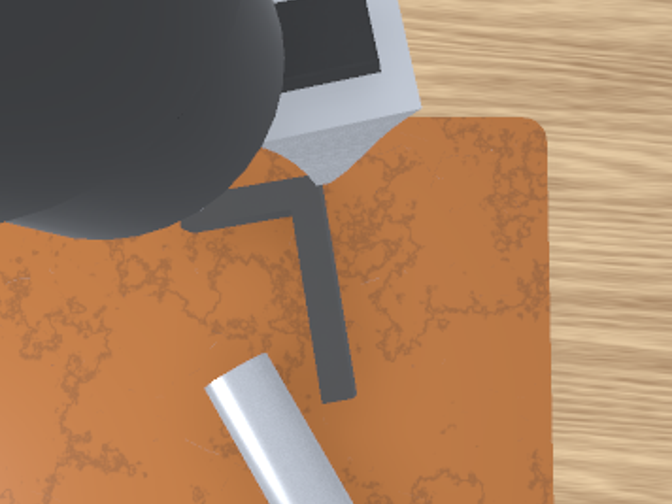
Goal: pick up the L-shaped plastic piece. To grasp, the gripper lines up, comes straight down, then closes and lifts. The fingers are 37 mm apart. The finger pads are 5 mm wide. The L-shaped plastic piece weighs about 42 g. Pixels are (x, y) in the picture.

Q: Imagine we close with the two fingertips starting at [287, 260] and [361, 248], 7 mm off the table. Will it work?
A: Yes
